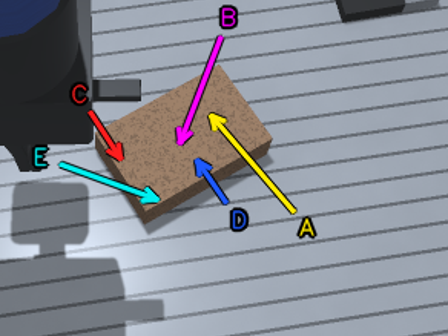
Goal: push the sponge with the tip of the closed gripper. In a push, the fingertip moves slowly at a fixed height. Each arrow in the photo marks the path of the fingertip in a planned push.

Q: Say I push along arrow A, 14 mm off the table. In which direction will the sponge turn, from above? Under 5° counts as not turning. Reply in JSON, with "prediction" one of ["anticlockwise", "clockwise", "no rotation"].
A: {"prediction": "anticlockwise"}
